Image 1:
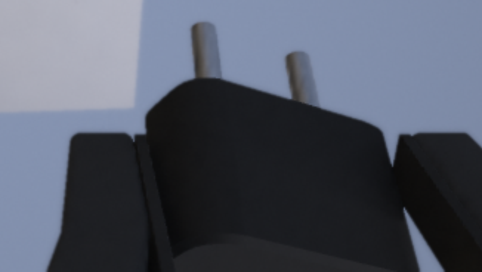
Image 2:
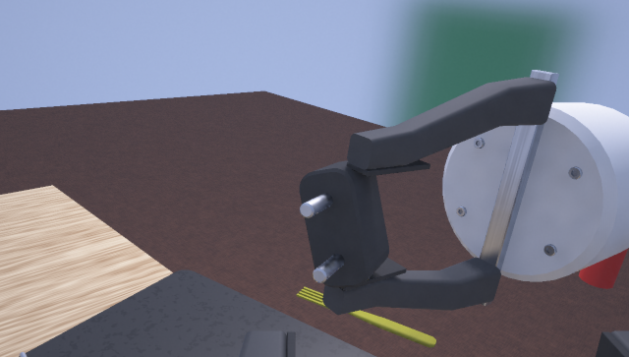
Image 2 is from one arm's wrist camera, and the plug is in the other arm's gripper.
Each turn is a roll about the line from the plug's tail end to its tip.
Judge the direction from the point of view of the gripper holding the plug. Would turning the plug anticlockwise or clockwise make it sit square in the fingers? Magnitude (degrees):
Anticlockwise, 23°
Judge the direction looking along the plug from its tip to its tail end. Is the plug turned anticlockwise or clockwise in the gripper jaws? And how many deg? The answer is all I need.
Anticlockwise, 23°
